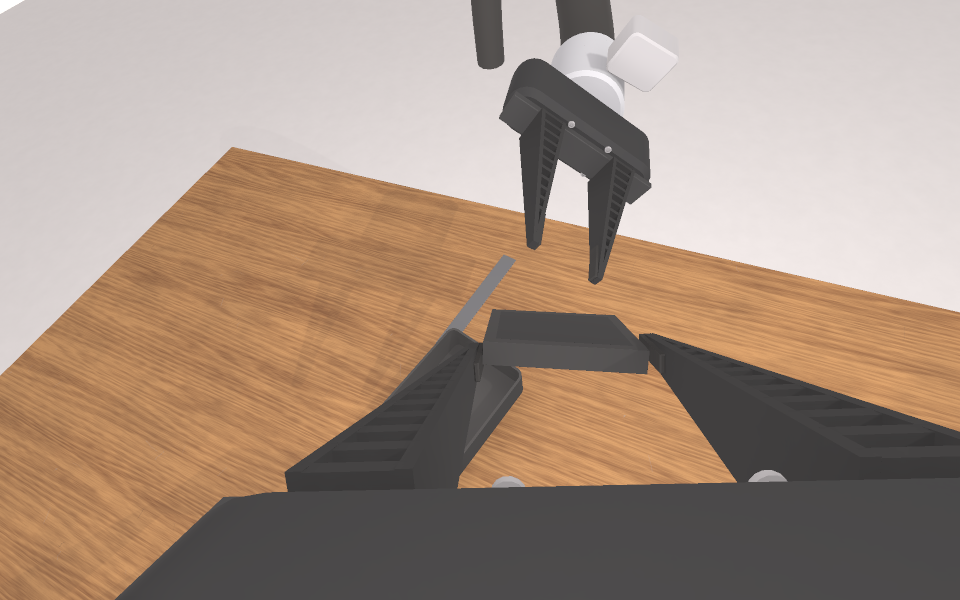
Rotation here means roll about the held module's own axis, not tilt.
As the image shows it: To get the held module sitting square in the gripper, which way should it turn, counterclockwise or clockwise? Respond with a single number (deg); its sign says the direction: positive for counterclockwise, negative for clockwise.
6.5
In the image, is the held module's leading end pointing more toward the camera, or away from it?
away
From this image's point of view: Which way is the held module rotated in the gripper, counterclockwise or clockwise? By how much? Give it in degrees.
6.5° clockwise
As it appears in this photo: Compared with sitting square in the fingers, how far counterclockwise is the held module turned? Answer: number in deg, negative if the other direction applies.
-6.5
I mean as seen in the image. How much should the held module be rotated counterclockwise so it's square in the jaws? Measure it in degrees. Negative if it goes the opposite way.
6.5
